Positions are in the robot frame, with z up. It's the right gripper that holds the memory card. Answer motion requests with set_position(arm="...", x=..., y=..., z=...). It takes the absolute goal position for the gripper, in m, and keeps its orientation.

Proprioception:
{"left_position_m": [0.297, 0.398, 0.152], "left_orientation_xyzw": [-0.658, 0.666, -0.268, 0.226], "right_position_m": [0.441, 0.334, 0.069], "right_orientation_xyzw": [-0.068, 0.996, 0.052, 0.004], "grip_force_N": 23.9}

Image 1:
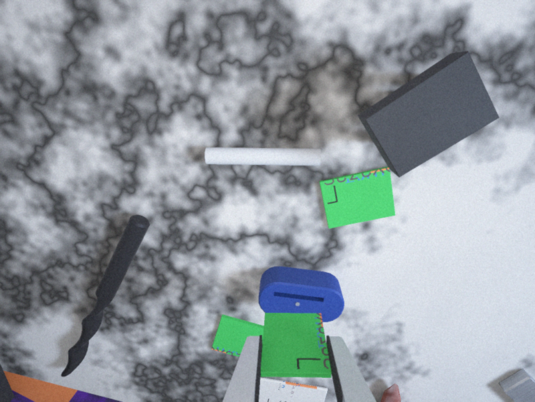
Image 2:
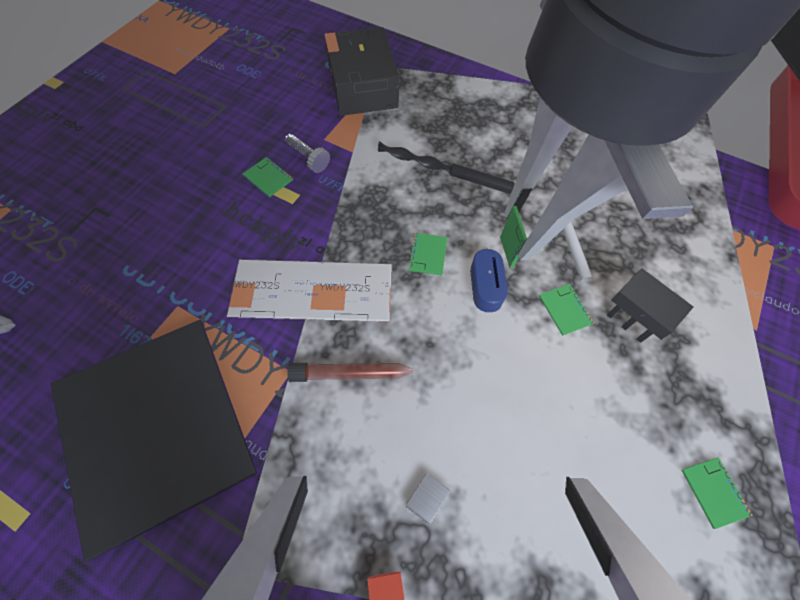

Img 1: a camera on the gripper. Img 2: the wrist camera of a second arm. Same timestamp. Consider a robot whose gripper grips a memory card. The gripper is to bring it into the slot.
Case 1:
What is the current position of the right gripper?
[0.441, 0.334, 0.069]
